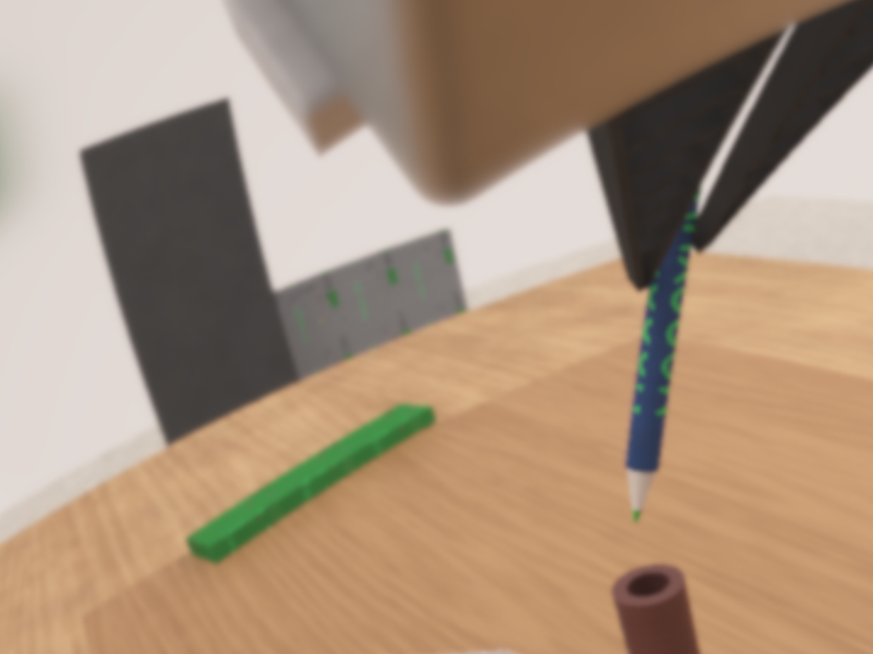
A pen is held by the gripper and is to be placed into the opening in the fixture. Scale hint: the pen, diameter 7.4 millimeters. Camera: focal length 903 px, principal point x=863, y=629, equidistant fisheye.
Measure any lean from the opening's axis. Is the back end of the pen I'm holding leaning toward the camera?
No.
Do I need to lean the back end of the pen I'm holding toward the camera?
Yes.
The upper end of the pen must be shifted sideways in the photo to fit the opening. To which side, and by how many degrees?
Left, 18°
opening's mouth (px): x=648, y=584
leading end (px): x=635, y=522
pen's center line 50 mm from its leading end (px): x=666, y=290
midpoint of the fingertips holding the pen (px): x=669, y=262
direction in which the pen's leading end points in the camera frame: [-0.19, 0.90, 0.39]
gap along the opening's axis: 17 mm
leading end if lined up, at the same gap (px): x=633, y=519
